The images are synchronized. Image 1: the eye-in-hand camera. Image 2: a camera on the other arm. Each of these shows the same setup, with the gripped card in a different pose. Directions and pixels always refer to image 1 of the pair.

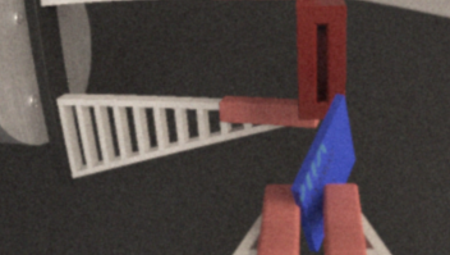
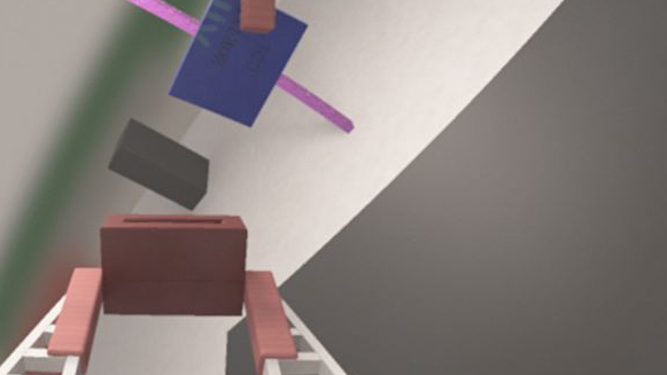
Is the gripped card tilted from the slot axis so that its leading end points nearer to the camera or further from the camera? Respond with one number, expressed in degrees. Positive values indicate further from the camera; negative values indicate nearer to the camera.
-22
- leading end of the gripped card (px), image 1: [346, 128]
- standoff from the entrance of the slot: 28.8 mm

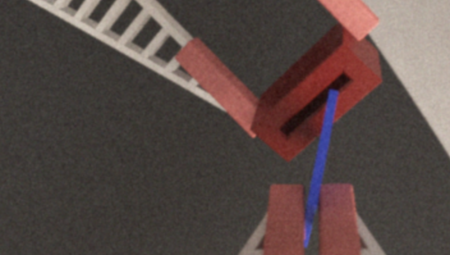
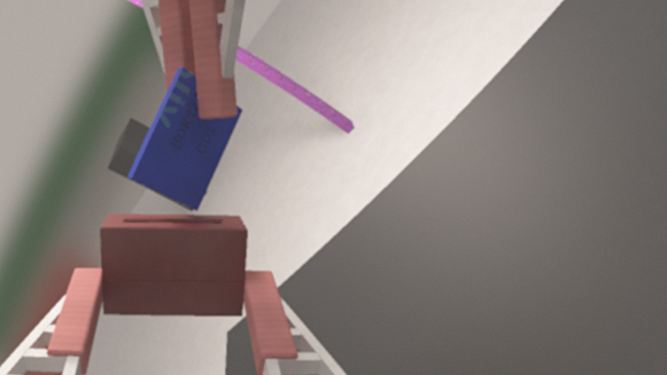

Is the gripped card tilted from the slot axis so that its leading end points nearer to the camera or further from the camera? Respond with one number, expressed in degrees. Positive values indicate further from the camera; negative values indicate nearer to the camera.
-27
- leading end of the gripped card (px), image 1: [328, 118]
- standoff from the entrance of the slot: 6.2 mm

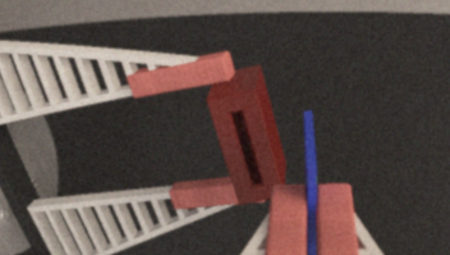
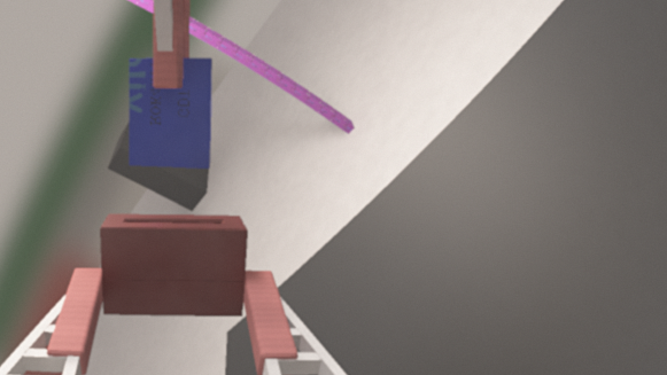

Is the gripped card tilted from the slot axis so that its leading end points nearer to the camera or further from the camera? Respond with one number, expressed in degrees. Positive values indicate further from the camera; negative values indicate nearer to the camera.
0
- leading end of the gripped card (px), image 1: [308, 150]
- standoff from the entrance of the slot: 11.7 mm

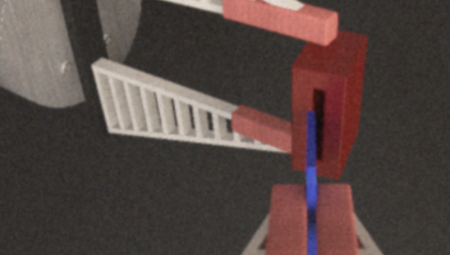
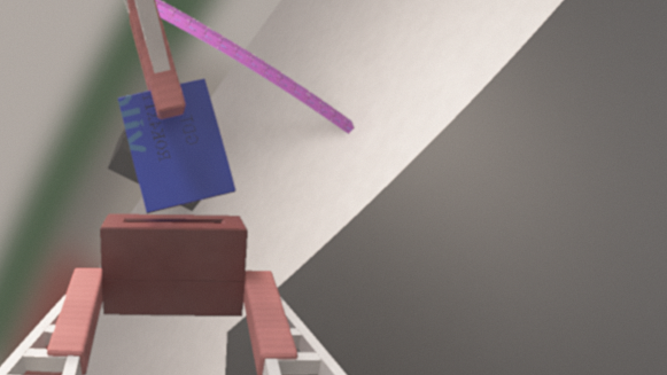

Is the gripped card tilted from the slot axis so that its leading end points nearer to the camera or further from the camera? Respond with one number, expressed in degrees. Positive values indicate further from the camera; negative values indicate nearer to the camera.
+20
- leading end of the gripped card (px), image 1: [311, 150]
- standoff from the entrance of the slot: 4.9 mm

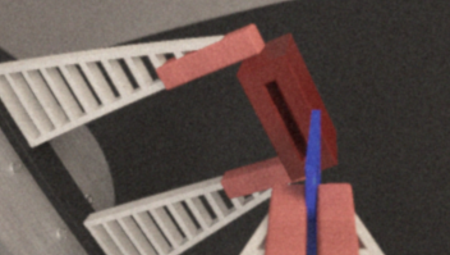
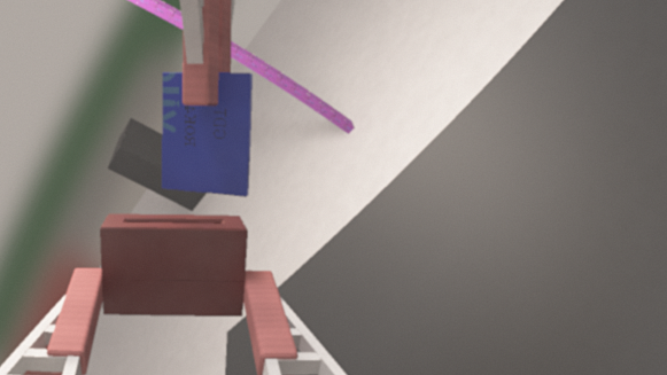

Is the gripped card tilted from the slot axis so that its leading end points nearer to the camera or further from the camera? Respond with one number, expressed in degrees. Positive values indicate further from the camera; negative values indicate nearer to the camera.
-1
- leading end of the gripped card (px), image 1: [316, 149]
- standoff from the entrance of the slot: 6.8 mm

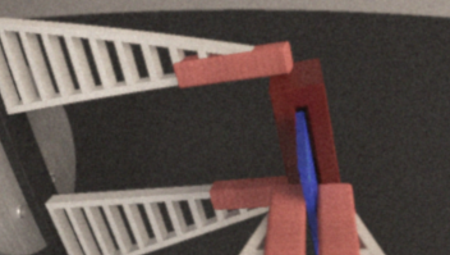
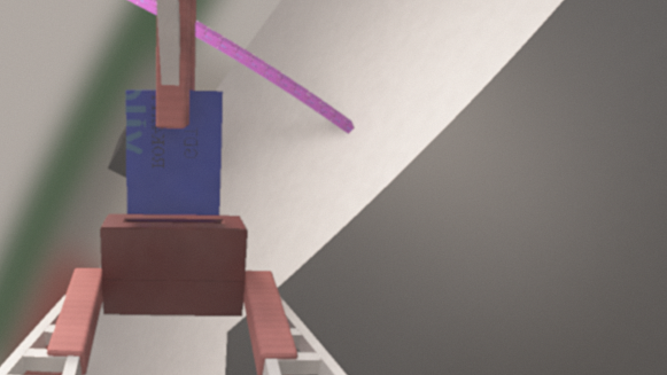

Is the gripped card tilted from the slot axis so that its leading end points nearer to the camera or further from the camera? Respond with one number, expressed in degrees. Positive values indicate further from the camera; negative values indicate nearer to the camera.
0
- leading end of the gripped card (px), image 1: [306, 151]
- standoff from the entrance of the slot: 1.8 mm
